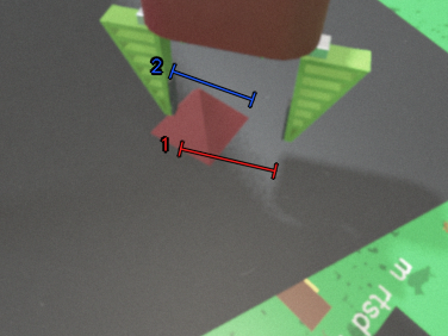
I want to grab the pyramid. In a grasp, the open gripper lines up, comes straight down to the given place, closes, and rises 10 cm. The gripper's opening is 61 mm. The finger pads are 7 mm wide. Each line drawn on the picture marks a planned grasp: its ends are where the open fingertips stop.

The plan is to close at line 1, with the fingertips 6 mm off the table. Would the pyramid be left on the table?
Yes
